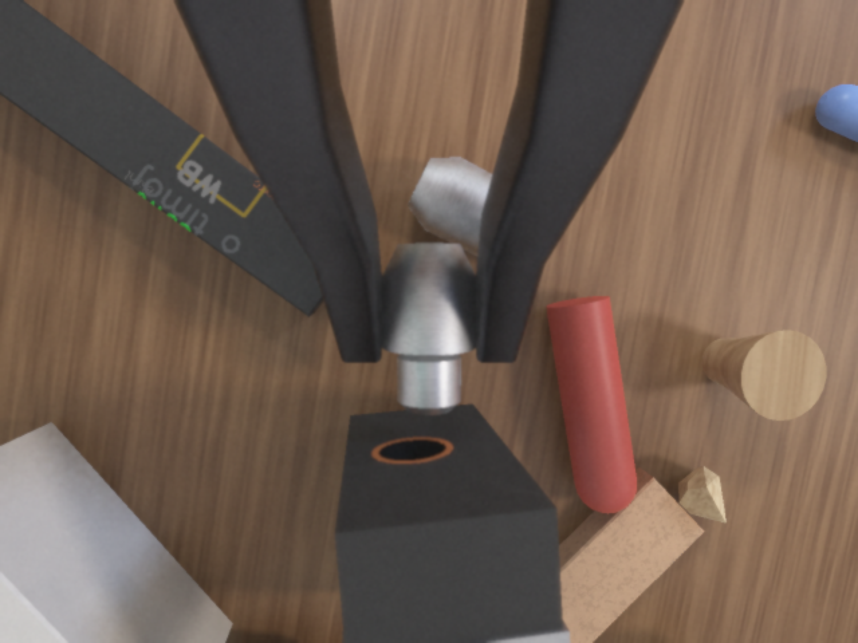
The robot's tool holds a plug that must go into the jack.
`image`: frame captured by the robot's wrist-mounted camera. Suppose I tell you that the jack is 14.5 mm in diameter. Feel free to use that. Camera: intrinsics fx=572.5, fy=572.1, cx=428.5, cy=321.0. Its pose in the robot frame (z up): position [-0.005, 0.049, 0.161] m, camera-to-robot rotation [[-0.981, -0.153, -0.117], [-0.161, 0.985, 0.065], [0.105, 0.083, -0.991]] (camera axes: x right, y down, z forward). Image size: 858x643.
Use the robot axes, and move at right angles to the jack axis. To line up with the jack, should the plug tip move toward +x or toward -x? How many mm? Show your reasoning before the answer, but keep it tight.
Move to the right ≈ -4.3 mm, along [-0.97, -0.23, 0.07]
Move away from the viewer ≈ -6.8 mm, along [-0.07, -0.02, -1.00]
x: -4.3 × -0.97 + -6.8 × -0.07 = 4.6 mm
Final answer: +x, 4.6 mm
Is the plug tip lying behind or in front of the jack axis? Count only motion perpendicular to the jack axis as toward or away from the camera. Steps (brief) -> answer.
Tip at [429, 409], jack at [412, 449]
Gap along the axis ≈ 6.8 mm
Pushed straight in, it lands at [431, 438]
Its miss has a component of 9.4 px away from the viewer
Scale that way ≈ 1.38 px/mm
Offset = 9.4 / 1.38 = 6.8 mm
Final answer: Behind
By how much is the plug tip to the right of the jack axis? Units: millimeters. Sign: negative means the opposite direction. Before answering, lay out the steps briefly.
Tip at [429, 409], jack at [412, 449]
Gap along the axis ≈ 6.8 mm
Pushed straight in, it lands at [431, 438]
Its miss has a component of 19.5 px to the right
Scale that way ≈ 4.57 px/mm
Offset = 19.5 / 4.57 = 4.3 mm
Final answer: 4.3
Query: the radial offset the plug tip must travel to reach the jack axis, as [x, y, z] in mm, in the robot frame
[4.6, 1.1, 6.5]
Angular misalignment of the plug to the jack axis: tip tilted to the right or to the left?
Left
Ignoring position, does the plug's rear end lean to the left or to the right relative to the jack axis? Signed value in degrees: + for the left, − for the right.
-4
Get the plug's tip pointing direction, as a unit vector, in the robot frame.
[-0.17, 0.99, -0.03]
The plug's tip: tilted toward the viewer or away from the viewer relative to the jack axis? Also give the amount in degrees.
Away, 1°
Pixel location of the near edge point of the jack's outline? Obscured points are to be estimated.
[412, 461]
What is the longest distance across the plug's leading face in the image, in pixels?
44 px
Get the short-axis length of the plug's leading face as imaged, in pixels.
12 px
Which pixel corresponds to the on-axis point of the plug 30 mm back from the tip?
[428, 274]
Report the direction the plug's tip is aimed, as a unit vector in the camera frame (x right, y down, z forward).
[0.00, 0.99, 0.11]
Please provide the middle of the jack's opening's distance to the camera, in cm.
12.5 cm
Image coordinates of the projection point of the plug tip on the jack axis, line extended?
[410, 418]
